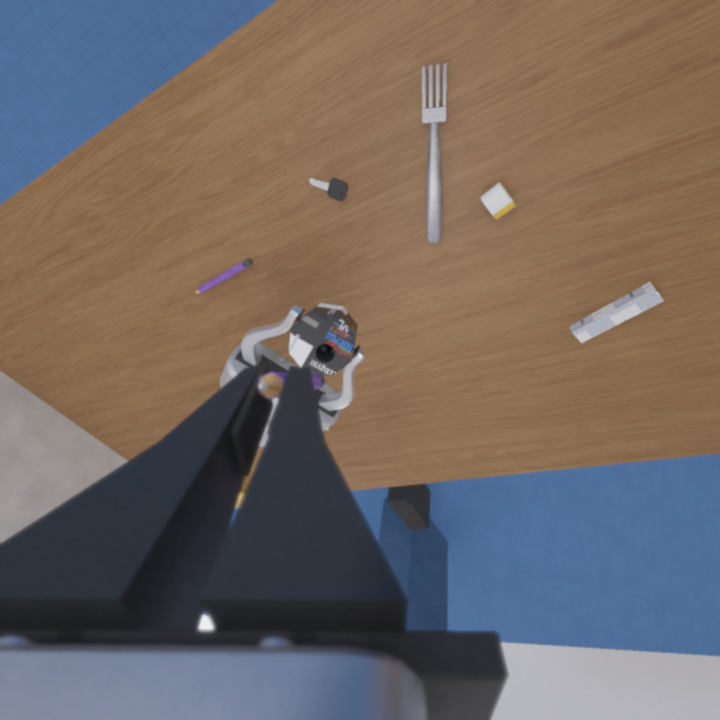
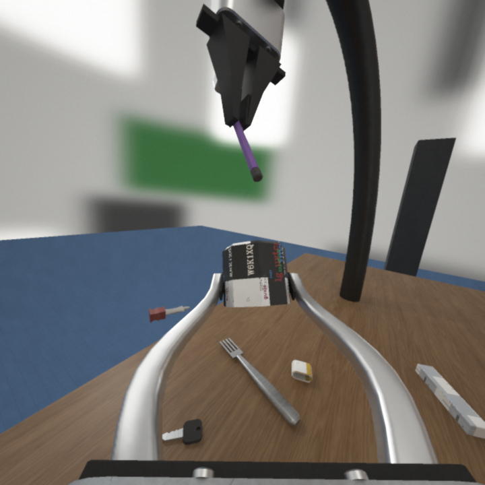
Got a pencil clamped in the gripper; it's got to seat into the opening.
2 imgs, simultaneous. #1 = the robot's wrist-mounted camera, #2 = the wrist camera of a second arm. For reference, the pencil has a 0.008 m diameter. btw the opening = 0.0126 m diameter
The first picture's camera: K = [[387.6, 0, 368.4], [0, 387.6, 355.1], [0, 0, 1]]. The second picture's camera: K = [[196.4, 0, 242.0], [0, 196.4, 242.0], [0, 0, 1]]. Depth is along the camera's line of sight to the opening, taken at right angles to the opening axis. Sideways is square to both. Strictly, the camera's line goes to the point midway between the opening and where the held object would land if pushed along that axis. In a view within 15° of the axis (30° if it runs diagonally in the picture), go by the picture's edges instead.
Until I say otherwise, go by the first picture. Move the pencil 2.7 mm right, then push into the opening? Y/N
No. That move goes the wrong way. Swing the pencil's back end 8° right and 17° away from the camera, pivoting on its leading end. Move the pencil 2.7 mm left. Then guide it straight in.
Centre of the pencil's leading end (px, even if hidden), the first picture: (317, 381)
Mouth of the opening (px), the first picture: (325, 353)
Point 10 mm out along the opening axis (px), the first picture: (323, 357)
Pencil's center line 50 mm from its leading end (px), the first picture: (297, 383)
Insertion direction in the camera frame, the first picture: [0.02, -0.27, 0.96]
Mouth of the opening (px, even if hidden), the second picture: (261, 246)
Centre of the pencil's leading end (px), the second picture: (258, 178)
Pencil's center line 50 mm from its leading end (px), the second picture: (243, 141)
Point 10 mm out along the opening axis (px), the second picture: (259, 232)
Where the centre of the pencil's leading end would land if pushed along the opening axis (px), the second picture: (264, 247)
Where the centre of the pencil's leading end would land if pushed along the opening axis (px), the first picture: (329, 352)
